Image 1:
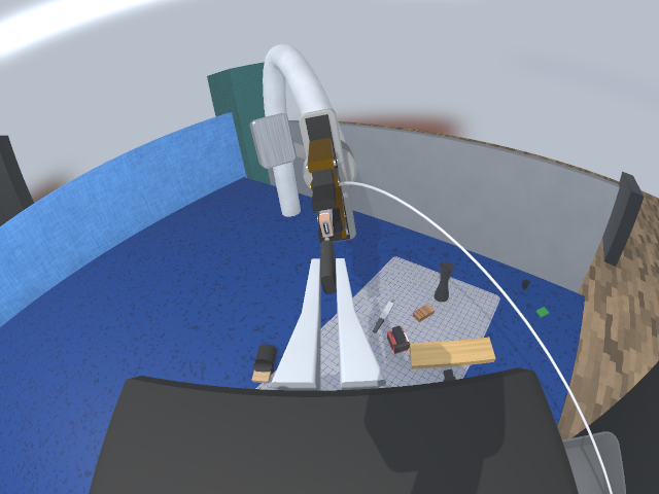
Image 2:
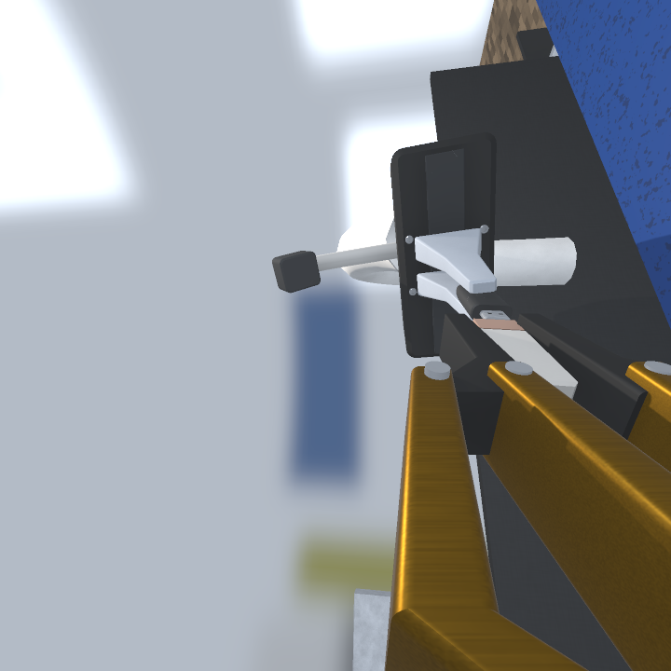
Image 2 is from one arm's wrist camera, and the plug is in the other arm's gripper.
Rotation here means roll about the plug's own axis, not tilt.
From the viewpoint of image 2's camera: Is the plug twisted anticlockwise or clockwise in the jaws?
Clockwise

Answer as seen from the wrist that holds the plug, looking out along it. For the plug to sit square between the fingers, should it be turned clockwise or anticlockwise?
Clockwise

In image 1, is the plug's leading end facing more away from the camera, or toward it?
Away
